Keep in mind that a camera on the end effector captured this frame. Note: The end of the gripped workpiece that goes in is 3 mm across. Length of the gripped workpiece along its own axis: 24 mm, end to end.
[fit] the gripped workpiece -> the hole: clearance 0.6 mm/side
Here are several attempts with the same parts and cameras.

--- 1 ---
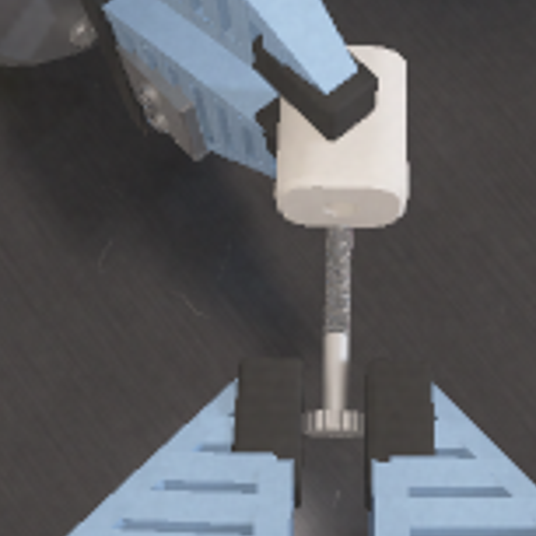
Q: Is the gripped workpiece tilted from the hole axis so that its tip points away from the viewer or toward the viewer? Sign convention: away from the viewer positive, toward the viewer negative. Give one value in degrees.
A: -1
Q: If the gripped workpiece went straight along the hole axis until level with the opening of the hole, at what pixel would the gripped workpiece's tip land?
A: (340, 217)

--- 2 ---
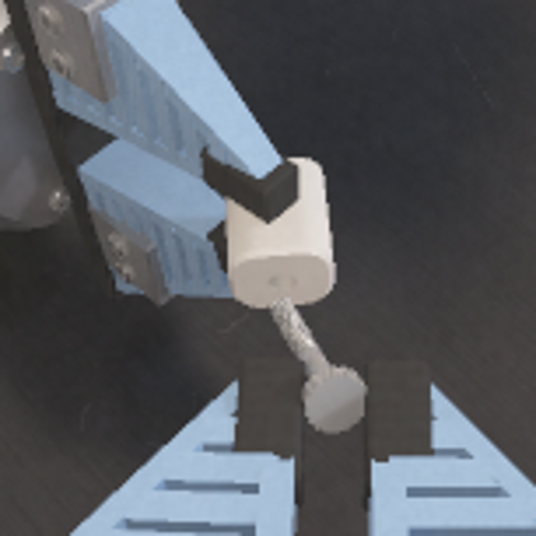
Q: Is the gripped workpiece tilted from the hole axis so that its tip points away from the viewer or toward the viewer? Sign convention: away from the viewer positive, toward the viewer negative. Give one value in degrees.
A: 28
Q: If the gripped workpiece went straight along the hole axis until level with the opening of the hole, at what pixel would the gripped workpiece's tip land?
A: (278, 255)

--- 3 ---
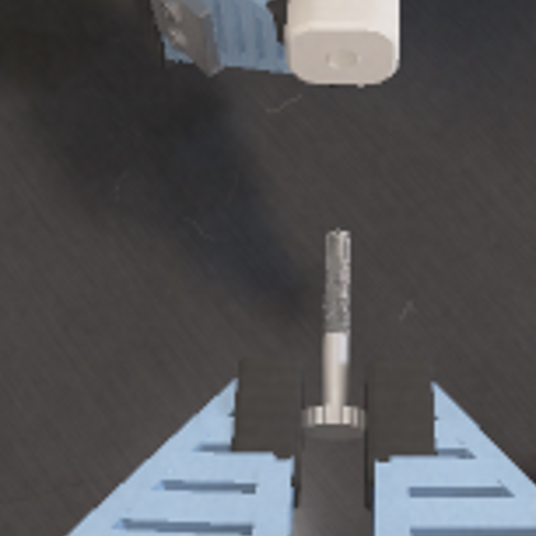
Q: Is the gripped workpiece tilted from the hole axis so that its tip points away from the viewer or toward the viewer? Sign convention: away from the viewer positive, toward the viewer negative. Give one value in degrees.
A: 1
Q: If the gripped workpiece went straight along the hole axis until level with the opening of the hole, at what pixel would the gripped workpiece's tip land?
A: (343, 69)

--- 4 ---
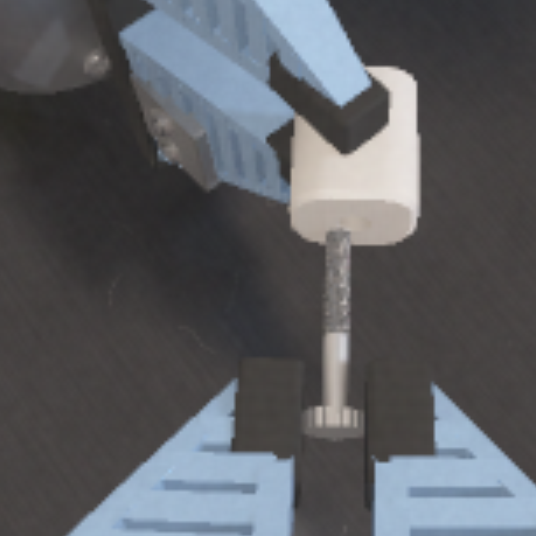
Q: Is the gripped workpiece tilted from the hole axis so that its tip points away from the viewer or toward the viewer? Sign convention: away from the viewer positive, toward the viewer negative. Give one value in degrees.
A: 0
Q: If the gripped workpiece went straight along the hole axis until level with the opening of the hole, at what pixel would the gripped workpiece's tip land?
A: (338, 231)

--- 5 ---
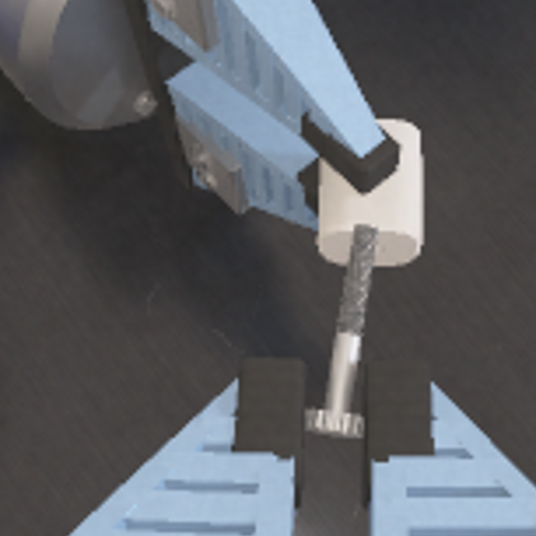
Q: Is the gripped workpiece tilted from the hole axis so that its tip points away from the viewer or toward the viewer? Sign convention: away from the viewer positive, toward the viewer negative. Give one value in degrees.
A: -7
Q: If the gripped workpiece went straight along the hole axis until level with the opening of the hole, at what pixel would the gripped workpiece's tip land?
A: (367, 173)

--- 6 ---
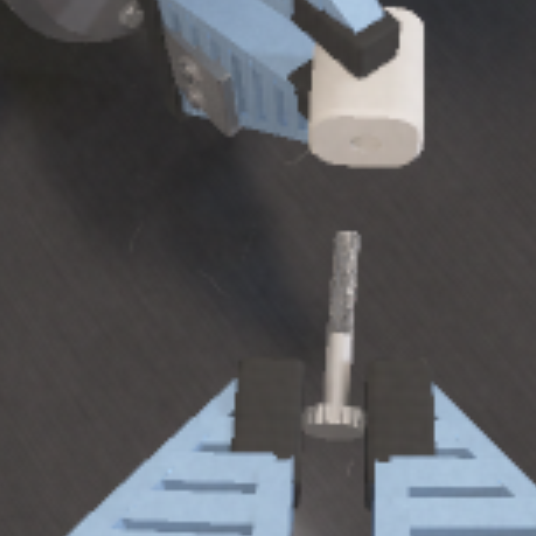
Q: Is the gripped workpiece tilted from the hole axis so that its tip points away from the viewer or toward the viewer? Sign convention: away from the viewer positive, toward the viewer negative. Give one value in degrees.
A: 1
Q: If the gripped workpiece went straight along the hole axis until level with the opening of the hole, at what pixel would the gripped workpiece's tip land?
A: (351, 134)

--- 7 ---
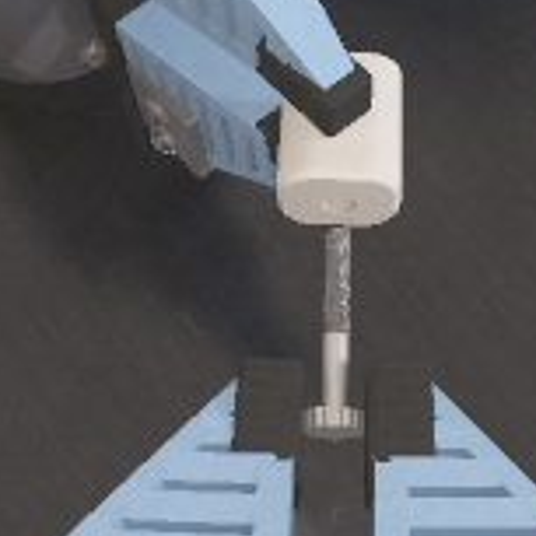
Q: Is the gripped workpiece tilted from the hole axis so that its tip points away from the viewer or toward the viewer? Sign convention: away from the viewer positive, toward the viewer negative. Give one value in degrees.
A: 0
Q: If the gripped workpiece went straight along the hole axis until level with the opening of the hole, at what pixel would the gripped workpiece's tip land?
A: (339, 204)

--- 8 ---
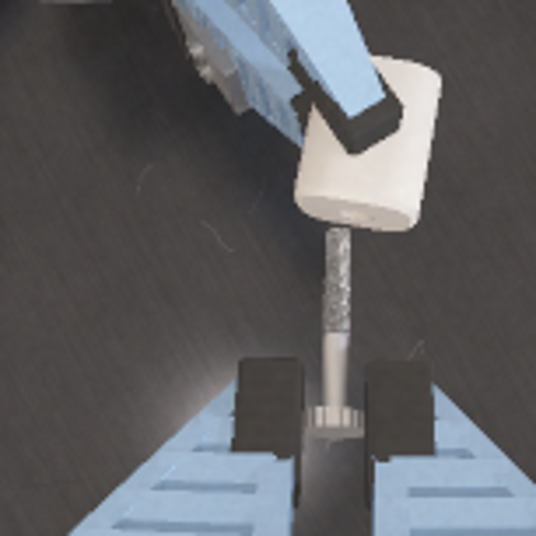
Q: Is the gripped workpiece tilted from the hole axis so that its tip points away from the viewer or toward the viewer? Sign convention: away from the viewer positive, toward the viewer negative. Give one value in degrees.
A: 13
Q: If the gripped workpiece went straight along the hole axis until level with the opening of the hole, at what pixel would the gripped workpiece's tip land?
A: (342, 212)
